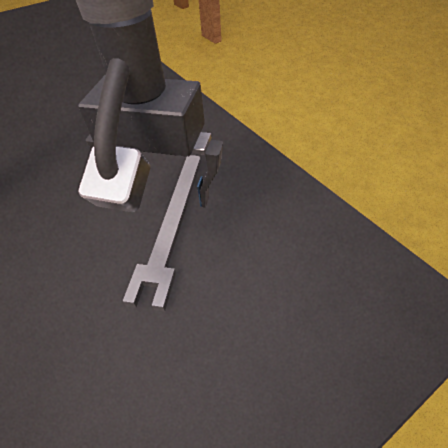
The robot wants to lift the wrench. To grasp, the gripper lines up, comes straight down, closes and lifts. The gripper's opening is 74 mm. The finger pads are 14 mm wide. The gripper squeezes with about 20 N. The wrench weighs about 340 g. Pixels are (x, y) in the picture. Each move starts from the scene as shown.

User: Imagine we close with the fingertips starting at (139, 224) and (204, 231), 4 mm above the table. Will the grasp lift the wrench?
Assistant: Yes

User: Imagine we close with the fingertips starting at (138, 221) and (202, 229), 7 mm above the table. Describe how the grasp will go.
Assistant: It's held firmly, and lifts cleanly.

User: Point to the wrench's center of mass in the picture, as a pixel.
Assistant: (171, 226)
